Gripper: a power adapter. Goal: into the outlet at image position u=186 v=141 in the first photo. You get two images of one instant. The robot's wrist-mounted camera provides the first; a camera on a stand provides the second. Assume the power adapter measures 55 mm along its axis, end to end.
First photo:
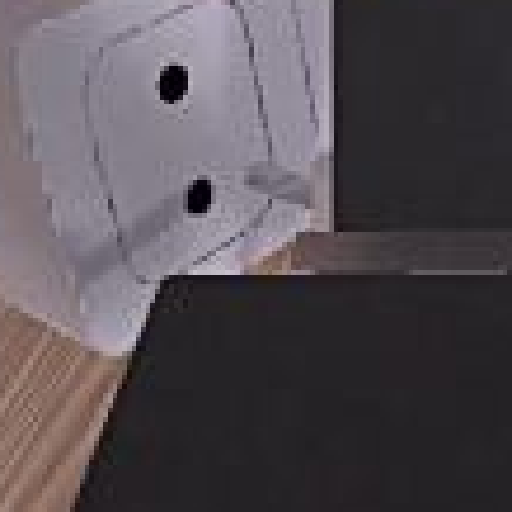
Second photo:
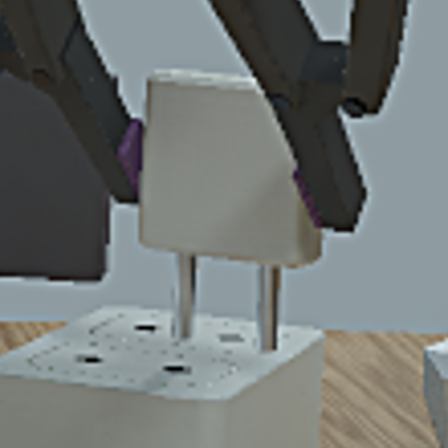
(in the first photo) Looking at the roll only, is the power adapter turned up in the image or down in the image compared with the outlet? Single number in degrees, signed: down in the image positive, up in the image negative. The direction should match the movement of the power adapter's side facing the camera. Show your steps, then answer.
Across its leading end, its midline runs from (253, 162) to (261, 300)
Matched to the outlet, that would run from (243, 167) to (270, 295)
So it's rolled about 10° up in the image
=> -10
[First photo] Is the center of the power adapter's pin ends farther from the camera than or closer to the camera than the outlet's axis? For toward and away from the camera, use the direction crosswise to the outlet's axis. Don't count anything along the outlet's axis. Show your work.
The first photo: leading end at (257, 233), outlet at (186, 141)
The second photo: leading end at (223, 344), outlet at (133, 364)
Let g be the gap along the axis, d the offset away from the first photo's camera, and s the offset downward in the first photo
s ≈ 9.8 mm
In the first photo it looks 14.6 mm out along the axis: 0.67 g + 0.75 d - 0.03 s = 14.6
In the second photo it looks 5.1 mm out along the axis: 0.98 g + 0.1 d - 0.16 s = 5.1
Solving: g = 5.3 mm, d = 15.2 mm
=> farther
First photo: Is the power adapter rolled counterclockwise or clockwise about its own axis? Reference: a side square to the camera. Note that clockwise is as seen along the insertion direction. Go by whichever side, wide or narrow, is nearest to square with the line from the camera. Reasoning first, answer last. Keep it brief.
Across its leading end, its midline runs from (253, 162) to (261, 300)
Square to the camera, that would run from (282, 162) to (232, 303)
So it's rolled about 32° counterclockwise
=> counterclockwise
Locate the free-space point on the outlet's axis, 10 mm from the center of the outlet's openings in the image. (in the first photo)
(231, 154)
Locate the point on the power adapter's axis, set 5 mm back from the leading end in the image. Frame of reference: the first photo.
(279, 241)
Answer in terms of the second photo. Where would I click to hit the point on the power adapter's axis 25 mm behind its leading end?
(230, 222)
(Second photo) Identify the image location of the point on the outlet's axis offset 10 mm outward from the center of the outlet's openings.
(135, 315)
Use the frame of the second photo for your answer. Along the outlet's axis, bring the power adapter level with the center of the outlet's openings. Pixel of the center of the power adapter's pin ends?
(221, 369)
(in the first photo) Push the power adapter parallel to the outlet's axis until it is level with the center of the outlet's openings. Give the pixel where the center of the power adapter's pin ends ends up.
(235, 225)
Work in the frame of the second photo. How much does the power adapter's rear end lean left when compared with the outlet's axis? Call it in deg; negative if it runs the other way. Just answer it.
0
